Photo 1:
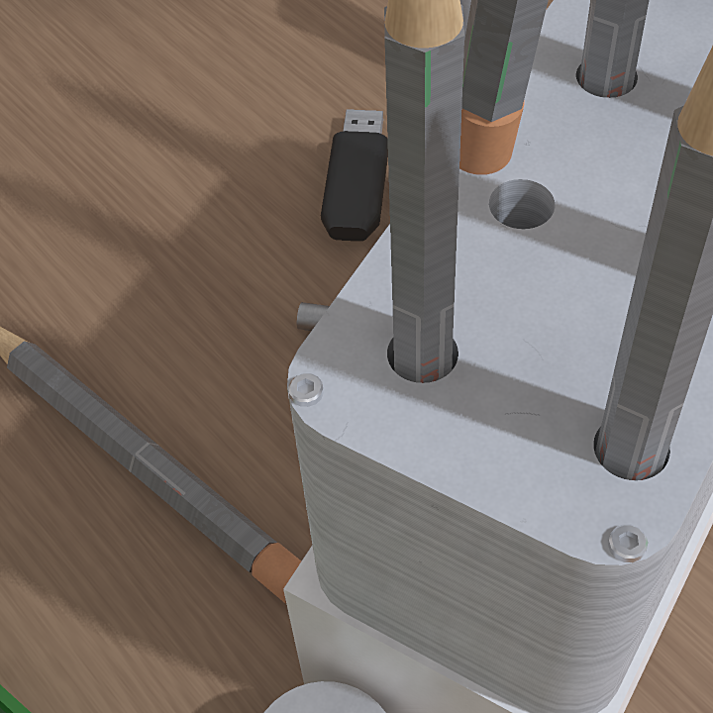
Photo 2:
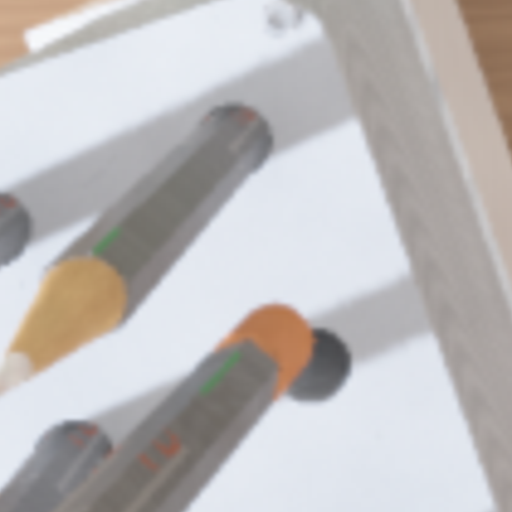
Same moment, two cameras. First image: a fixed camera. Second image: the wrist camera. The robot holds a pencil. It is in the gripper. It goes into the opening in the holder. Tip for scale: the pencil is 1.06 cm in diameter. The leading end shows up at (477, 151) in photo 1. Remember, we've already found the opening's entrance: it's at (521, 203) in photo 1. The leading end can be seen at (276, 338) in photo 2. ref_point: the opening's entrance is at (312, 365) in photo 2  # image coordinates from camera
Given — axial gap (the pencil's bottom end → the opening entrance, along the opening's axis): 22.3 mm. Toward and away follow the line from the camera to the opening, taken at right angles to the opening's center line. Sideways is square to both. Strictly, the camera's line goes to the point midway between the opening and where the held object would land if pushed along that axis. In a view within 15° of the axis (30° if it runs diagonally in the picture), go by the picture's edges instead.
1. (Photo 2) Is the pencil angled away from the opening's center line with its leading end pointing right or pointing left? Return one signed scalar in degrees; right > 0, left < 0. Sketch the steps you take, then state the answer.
Leading end at (276, 338)
30 mm back along its center line: (189, 436)
If it were straight, that would be at (222, 434)
The difference has a component of 29.0 px left
At about 8.64 px/mm, that's 29.0 / 8.64 = 3.4 mm
Its rear end leans asin(3.4 / 30) = 7° that way, so its leading end points right
So: 7
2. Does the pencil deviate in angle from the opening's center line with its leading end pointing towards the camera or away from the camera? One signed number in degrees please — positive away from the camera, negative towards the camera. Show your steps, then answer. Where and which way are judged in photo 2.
If it were straight, the pencil would be seen about 23° from end-on
It's seen about 27° from end-on
Its rear end leans 27 - 23 = 4° away from the camera, so its leading end points towards the camera
So: -4
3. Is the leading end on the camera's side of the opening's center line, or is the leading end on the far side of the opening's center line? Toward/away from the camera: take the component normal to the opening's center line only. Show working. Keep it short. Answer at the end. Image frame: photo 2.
Photo 2: leading end at (276, 338), opening at (312, 365)
Photo 1: leading end at (477, 151), opening at (521, 203)
Let g be the gap along the axis, d the offset away from photo 2's camera, and s the offset to the right in photo 2
s ≈ -6.3 mm
In photo 2 it looks -1.4 mm out along the axis: 0.39 g + 0.92 d + 0.03 s = -1.4
In photo 1 it looks 7.4 mm out along the axis: 0.66 g + 0.28 d + 0.69 s = 7.4
Solving: g = 22.4 mm, d = -10.8 mm
So: camera's side
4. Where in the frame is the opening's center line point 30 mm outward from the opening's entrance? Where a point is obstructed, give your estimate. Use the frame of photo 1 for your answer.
(535, 74)
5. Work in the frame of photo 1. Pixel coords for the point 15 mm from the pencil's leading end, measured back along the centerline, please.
(491, 86)
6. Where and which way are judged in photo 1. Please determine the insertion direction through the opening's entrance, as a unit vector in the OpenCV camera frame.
[0.04, 0.57, 0.82]
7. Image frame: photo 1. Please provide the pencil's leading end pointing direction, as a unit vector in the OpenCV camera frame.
[-0.04, 0.49, 0.87]
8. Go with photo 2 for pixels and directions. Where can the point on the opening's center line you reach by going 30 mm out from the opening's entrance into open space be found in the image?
(269, 455)
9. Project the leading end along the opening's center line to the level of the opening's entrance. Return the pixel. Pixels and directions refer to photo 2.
(308, 283)
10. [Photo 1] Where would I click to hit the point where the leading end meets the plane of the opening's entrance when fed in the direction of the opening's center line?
(472, 243)
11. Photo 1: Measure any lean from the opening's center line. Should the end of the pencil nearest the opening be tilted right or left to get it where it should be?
right
